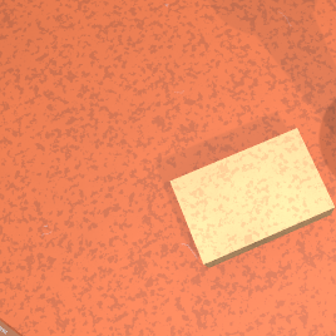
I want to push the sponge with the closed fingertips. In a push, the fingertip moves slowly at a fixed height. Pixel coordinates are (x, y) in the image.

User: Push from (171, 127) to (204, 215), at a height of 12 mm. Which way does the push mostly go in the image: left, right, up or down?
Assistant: down

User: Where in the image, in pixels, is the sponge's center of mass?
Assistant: (252, 198)

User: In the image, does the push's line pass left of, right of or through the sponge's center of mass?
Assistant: Left of it

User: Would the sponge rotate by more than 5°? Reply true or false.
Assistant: true
